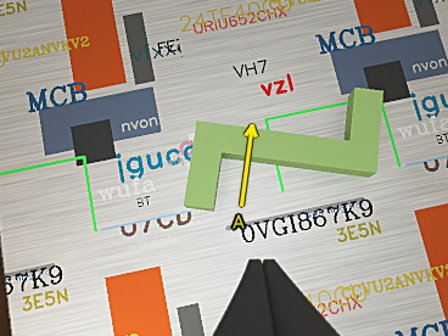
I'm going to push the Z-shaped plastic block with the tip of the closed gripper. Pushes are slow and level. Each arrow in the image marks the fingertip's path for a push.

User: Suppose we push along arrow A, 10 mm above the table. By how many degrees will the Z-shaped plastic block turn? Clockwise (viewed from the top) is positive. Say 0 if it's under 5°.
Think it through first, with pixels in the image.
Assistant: The push goes from [241, 205] to [252, 125].
In the image, it goes mostly up.
The center of mass is at [284, 149].
The push's line passes left of the center of mass.
Pushing up, left of the center of mass, turns it clockwise.
Answer: 19
